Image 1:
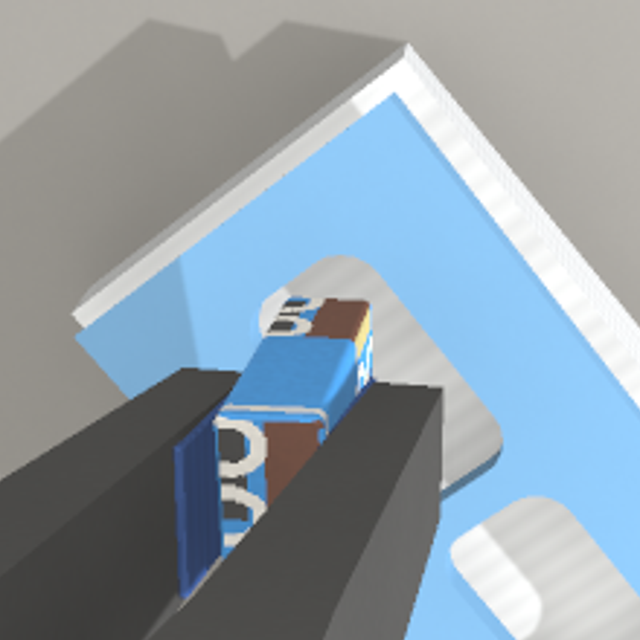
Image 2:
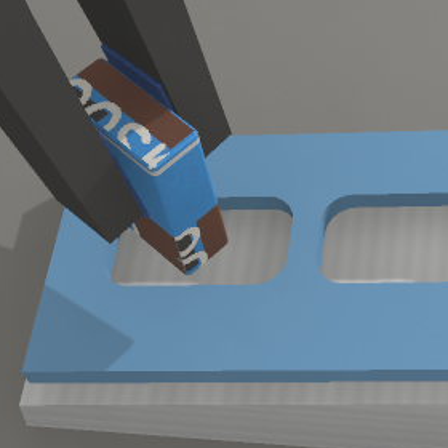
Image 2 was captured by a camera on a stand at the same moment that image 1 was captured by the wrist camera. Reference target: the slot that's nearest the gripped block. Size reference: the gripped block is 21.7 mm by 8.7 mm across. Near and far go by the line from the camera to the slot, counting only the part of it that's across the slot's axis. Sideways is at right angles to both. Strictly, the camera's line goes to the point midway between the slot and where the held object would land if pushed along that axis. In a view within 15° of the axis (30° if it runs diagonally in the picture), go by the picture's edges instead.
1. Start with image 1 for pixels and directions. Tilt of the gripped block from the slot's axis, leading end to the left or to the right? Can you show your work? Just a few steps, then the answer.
Leading end at (330, 396)
10 mm back along its center line: (312, 440)
If it were straight, that would be at (306, 435)
The difference has a component of 7.4 px to the right
At about 10.67 px/mm, that's 7.4 / 10.67 = 0.7 mm
Its tail end leans asin(0.7 / 10) = 4° that way, so its leading end points to the left
So: left

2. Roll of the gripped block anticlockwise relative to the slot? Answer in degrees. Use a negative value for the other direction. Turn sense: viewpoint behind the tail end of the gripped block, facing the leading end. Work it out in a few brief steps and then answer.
Across its leading end, its midline runs from (288, 394) to (373, 398)
Matched to the slot, that would run from (298, 419) to (363, 373)
So it's rolled about 39° clockwise
So: -39
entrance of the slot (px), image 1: (377, 387)
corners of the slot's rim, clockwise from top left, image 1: (231, 324), (349, 237), (520, 449), (403, 527)
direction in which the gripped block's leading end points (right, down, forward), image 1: [0.00, -0.36, 0.93]
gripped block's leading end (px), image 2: (163, 221)
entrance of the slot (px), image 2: (198, 240)
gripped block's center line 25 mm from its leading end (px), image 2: (129, 121)
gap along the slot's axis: 7.7 mm
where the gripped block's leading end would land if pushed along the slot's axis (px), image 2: (176, 248)
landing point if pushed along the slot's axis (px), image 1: (346, 370)
